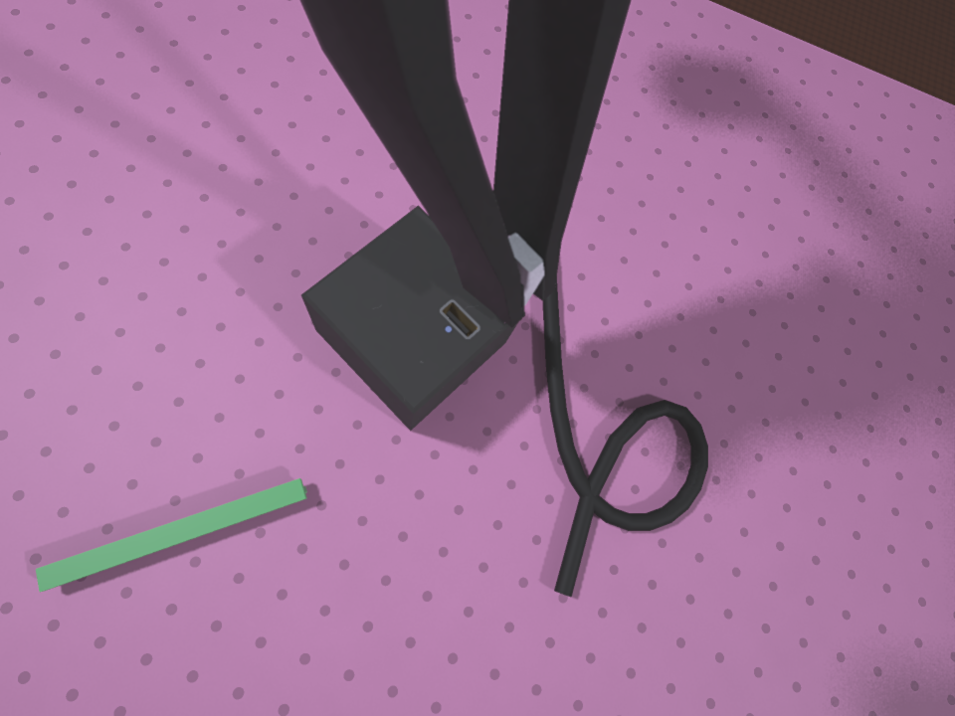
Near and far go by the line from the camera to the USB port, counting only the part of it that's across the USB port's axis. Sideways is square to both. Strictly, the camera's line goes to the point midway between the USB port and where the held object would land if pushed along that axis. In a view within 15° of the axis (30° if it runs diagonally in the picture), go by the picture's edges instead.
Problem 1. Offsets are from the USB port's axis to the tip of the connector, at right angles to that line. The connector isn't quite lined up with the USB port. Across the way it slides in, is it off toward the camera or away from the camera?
away
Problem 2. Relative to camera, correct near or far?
Near
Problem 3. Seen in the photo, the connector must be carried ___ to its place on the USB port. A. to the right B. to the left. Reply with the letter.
B
